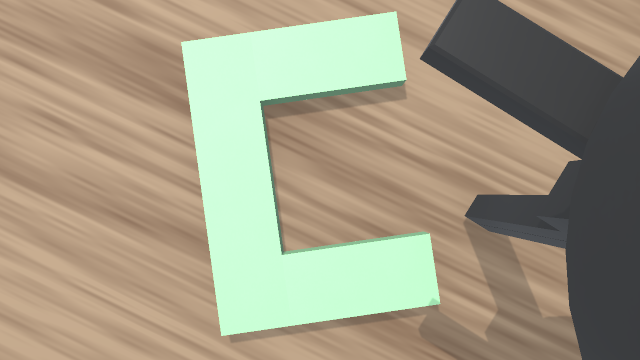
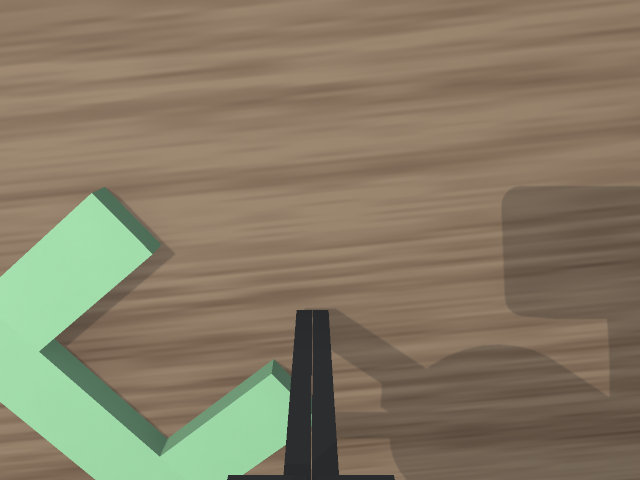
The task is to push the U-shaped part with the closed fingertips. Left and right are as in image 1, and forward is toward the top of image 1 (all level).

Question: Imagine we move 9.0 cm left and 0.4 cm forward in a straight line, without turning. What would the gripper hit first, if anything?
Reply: The U-shaped part
